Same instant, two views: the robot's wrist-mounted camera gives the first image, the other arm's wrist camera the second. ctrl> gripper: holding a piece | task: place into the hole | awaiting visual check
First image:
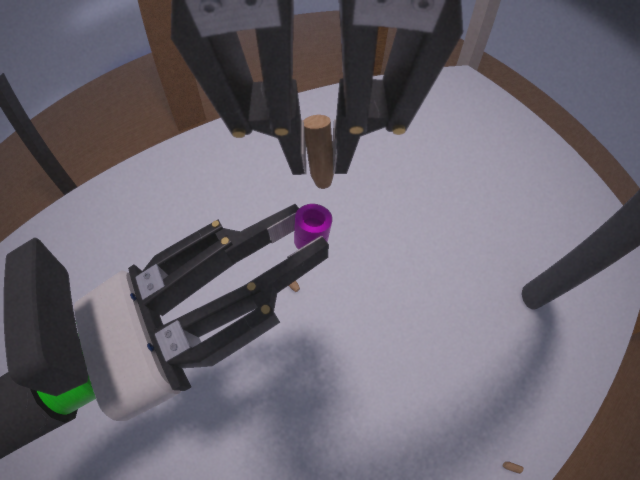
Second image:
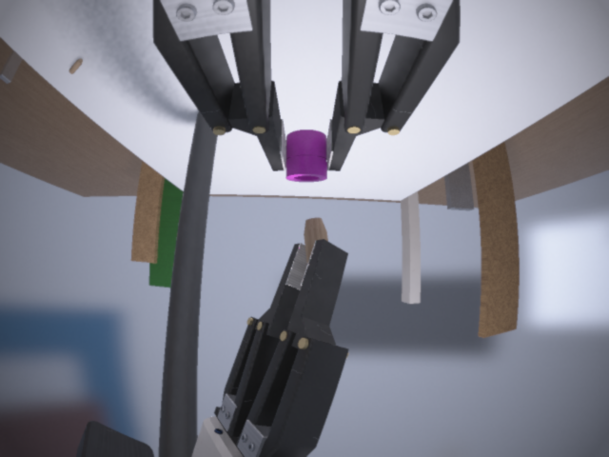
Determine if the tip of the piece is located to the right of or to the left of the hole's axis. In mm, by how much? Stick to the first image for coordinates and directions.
Right, 2.3 mm

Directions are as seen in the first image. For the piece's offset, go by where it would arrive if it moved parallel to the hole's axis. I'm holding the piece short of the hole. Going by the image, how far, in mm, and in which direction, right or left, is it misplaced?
2.3 mm, right

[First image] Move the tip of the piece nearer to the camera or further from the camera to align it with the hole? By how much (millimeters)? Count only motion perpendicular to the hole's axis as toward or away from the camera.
Nearer, 7.2 mm

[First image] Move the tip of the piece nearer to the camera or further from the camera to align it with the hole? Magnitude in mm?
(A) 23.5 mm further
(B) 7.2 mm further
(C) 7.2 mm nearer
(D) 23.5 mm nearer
C

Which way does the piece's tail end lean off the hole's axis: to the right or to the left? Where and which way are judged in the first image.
Left

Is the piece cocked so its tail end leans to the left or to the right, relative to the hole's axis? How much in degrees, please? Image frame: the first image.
Left, 11.5°
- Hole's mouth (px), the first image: (314, 217)
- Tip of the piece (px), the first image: (323, 183)
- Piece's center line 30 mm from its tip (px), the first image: (318, 138)
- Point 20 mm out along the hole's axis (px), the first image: (317, 193)
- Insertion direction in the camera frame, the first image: [-0.12, 0.59, 0.80]
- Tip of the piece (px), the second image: (313, 219)
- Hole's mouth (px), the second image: (306, 178)
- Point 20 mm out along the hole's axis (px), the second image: (306, 215)
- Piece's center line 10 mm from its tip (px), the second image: (315, 237)
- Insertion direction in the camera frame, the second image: [0.00, -1.00, 0.03]
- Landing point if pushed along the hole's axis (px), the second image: (313, 180)
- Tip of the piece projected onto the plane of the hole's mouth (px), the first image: (319, 209)

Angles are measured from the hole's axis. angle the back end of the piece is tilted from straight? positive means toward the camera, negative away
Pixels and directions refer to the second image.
+9.0°

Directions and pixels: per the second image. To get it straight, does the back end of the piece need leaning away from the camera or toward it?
Away from the camera
